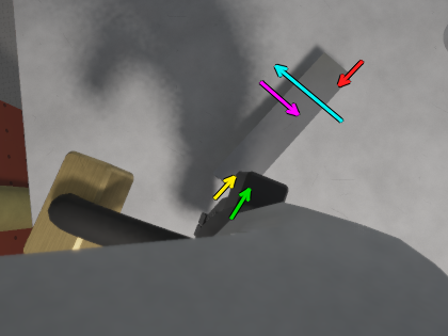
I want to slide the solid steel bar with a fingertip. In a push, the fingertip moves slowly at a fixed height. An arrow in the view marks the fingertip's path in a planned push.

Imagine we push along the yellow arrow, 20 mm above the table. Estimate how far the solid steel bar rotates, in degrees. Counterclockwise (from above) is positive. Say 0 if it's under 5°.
0
